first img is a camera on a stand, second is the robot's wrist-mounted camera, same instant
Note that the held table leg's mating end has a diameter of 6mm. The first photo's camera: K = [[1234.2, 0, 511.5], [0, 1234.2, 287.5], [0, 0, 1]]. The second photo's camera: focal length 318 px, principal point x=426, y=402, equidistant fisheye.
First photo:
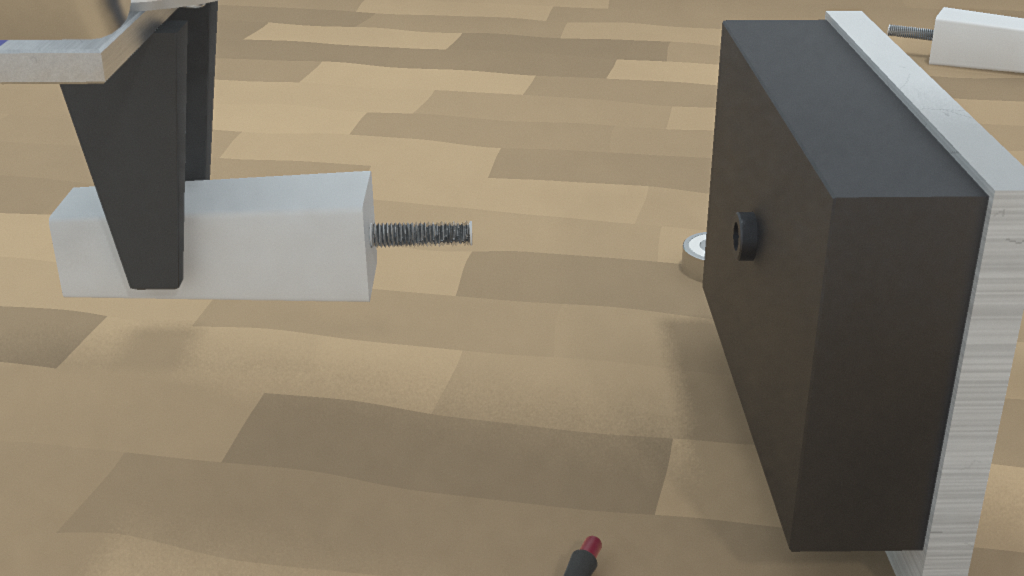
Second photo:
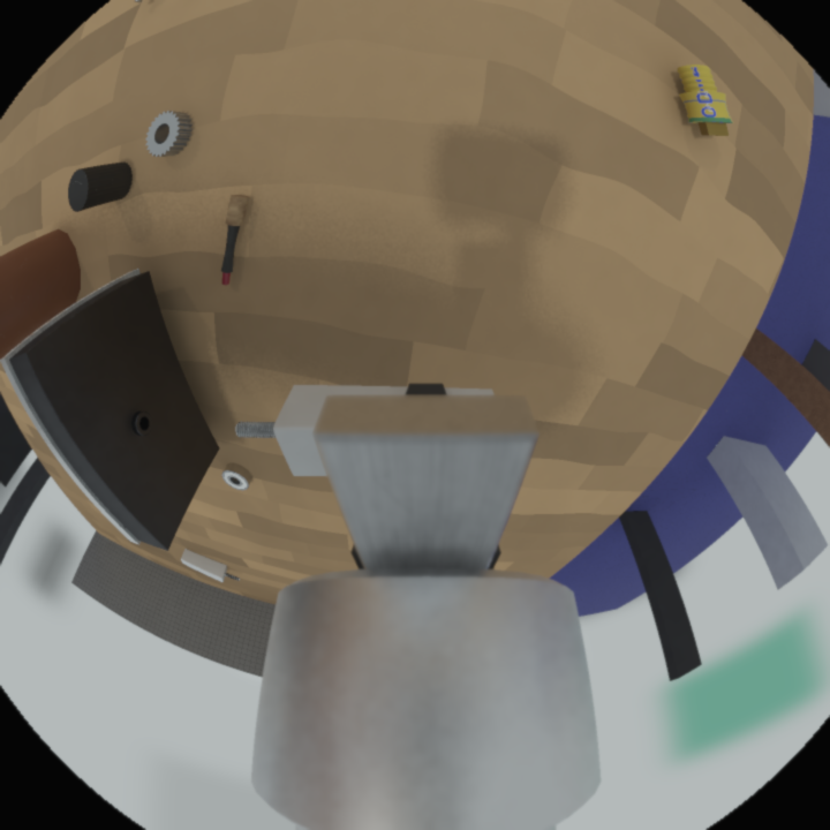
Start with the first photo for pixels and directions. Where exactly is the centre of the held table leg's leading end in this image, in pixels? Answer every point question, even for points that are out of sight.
x=472, y=233
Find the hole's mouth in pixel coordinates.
x=735, y=236
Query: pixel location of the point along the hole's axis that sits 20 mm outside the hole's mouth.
x=649, y=237
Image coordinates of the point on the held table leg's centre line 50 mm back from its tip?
x=254, y=237
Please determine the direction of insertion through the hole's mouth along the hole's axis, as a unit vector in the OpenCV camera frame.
[1.00, -0.01, 0.01]
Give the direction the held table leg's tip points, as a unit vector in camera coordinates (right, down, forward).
[1.00, -0.02, 0.01]
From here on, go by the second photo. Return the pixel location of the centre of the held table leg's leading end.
x=239, y=429
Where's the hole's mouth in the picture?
x=144, y=423
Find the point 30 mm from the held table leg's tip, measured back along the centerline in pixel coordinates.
x=311, y=430
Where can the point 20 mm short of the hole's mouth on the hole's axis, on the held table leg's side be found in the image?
x=170, y=425
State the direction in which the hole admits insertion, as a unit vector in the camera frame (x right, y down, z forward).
[-1.00, 0.00, 0.00]
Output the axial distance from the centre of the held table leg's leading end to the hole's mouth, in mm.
61.2 mm
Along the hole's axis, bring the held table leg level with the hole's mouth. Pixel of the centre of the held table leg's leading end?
x=141, y=424
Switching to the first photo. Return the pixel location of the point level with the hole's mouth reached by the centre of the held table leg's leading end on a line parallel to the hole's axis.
x=737, y=231
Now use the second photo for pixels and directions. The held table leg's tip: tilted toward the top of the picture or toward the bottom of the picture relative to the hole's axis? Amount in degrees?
down, 1°
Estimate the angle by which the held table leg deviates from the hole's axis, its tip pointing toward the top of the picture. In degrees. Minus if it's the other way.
-1
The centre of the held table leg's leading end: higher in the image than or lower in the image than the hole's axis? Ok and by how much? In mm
lower, 0.4 mm
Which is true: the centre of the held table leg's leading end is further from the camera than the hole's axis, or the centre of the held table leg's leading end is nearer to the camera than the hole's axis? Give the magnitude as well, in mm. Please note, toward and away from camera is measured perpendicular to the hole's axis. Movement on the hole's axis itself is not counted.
nearer, 2.2 mm
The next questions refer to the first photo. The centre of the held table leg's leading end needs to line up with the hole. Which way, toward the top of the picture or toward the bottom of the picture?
down
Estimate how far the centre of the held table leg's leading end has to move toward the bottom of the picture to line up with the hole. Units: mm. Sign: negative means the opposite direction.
1.2
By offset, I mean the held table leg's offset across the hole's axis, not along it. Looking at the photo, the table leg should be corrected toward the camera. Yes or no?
No
